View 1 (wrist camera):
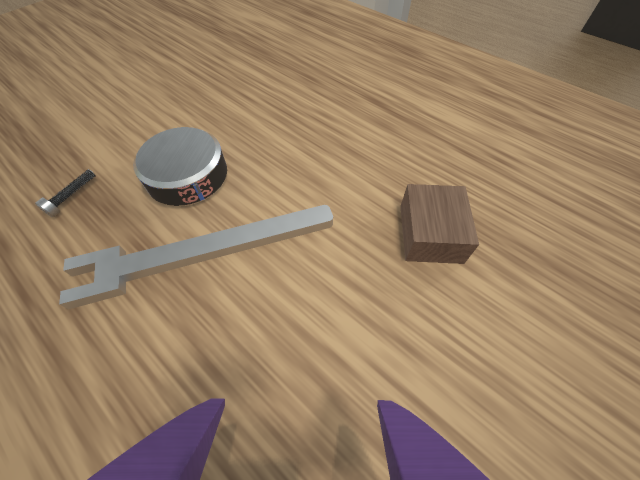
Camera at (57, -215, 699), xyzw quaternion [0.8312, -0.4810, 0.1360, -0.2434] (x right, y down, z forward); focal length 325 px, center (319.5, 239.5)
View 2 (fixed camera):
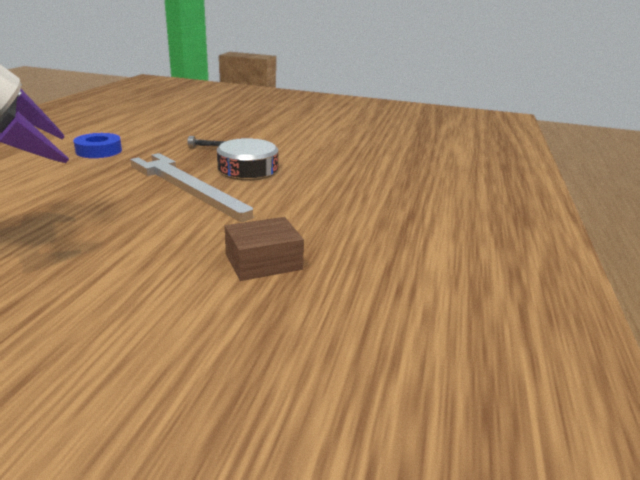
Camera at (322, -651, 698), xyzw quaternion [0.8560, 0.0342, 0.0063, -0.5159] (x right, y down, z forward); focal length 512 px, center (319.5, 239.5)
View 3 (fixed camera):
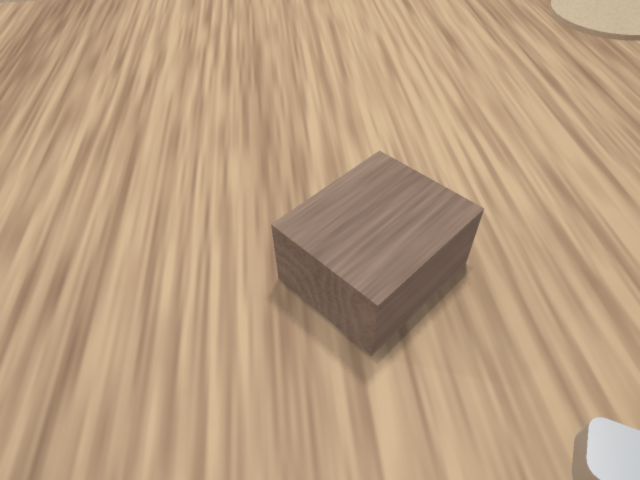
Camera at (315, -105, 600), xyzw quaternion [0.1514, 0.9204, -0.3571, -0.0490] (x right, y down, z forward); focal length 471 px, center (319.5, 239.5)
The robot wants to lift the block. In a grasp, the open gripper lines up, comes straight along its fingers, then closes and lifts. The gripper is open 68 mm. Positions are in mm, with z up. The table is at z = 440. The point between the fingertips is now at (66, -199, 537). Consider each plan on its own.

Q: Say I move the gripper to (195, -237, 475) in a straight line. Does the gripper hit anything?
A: No

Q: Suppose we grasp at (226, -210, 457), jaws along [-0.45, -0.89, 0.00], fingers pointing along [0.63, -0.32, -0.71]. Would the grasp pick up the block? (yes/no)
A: no

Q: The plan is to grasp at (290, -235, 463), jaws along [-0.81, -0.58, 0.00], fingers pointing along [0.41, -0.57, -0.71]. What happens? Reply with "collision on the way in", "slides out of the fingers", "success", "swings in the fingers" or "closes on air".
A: collision on the way in

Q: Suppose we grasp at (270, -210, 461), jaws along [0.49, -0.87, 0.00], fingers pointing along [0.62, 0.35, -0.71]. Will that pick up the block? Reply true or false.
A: true

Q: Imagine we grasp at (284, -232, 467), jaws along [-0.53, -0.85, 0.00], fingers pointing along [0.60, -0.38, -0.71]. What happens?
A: It slips out of the fingers as they lift.

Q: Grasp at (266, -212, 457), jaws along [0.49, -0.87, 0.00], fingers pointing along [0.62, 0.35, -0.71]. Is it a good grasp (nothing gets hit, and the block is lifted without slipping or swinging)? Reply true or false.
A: true

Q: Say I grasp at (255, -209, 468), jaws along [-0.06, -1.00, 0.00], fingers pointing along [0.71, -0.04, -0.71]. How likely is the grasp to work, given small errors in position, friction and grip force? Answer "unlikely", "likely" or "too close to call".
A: unlikely

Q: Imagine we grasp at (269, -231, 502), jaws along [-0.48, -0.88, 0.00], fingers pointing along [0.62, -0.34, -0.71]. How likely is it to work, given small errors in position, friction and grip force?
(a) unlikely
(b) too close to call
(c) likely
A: a

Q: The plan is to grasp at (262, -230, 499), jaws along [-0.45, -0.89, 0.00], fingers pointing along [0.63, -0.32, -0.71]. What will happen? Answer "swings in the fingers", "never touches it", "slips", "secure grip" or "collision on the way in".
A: never touches it

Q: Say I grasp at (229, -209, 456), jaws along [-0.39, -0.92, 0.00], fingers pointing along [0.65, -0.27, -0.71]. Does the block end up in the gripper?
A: No

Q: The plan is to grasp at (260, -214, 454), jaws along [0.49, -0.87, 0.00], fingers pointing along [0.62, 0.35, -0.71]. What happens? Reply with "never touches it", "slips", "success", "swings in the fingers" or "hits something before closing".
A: success

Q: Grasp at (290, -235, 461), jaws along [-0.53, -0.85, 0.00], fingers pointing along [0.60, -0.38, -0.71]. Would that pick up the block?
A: No

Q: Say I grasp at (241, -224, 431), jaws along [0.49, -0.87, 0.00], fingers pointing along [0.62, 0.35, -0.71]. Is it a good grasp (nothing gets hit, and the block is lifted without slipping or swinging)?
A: No
